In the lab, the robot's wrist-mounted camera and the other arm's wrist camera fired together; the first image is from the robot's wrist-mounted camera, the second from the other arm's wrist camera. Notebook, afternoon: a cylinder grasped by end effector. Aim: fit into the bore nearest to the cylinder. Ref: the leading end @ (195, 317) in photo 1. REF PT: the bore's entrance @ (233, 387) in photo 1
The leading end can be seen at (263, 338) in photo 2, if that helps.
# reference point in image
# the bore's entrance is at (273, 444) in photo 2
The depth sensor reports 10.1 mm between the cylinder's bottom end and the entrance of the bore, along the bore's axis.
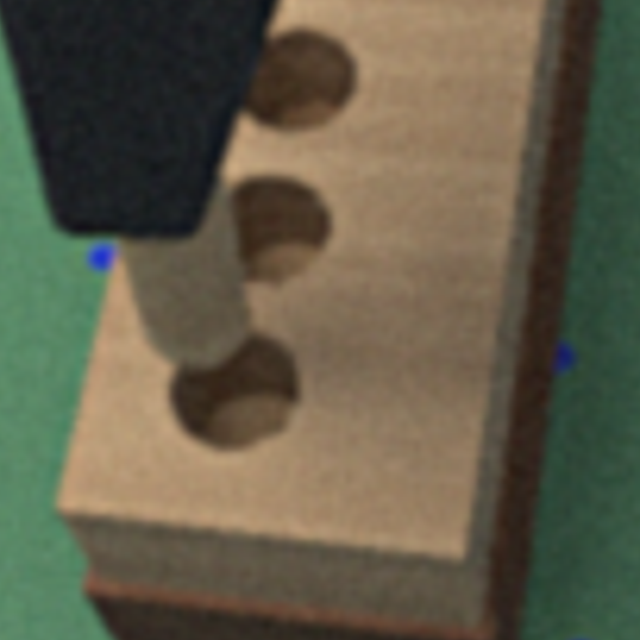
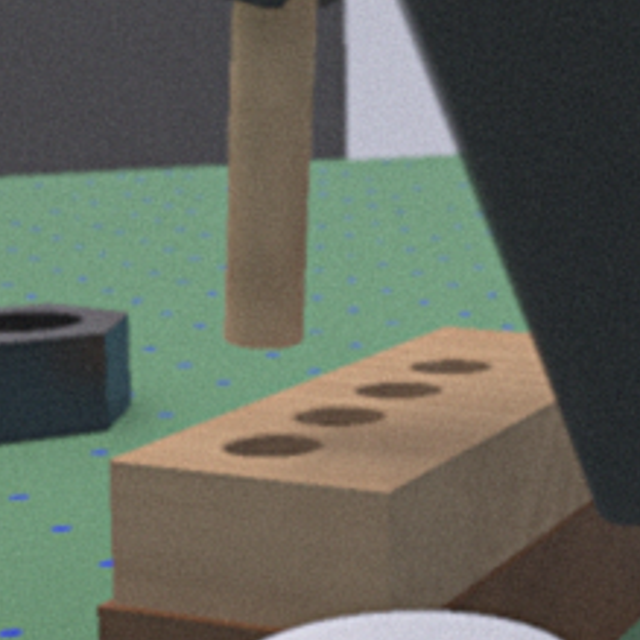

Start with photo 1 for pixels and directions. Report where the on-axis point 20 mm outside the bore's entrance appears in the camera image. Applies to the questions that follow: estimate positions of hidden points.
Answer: (181, 250)

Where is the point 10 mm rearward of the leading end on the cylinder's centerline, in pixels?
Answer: (180, 256)

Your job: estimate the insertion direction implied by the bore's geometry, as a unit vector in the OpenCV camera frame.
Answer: [0.21, 0.50, 0.84]

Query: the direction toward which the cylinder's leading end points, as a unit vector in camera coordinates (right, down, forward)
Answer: [0.12, 0.44, 0.89]

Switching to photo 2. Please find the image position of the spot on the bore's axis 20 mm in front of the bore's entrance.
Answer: (269, 234)

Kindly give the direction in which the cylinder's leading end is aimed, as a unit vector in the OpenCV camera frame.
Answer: [-0.08, 0.97, 0.24]

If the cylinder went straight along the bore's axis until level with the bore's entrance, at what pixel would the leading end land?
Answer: (265, 443)

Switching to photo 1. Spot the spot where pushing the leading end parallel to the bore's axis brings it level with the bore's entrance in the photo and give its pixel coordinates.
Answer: (221, 382)

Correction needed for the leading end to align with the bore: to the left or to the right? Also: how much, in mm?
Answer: 1 mm right

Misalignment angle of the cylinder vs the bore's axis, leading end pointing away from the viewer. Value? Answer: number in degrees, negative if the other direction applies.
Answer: +6

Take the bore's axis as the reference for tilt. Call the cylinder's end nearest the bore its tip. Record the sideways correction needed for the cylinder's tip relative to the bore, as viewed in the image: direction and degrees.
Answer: Right, 3°

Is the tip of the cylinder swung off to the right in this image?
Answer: No.

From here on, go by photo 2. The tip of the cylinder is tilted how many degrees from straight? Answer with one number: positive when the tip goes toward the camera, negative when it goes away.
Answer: -6°
